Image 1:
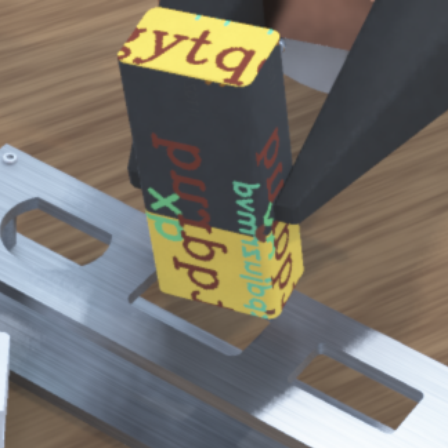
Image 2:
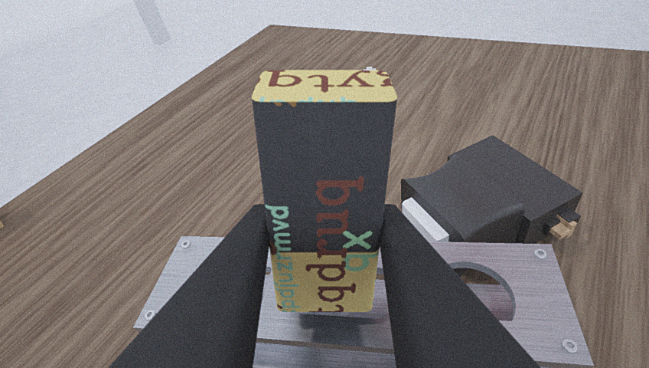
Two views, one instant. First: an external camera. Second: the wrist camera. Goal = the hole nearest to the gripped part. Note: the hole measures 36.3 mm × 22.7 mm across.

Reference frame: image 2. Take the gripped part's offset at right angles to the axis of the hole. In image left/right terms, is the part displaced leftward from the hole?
Yes

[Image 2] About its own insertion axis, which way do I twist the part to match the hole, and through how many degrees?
Clockwise, through 9 degrees.

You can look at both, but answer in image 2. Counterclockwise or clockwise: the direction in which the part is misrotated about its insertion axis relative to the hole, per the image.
counterclockwise

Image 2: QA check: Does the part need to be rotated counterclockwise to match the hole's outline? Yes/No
No

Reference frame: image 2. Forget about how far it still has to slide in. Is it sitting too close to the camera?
Yes

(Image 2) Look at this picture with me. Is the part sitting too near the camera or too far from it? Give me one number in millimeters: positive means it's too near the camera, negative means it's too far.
+3 mm

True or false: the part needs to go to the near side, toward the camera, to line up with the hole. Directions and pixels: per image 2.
False

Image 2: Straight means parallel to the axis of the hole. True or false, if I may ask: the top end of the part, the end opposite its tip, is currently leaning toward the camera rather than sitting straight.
False

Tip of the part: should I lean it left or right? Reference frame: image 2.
Right.

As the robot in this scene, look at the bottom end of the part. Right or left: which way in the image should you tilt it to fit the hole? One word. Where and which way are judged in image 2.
right
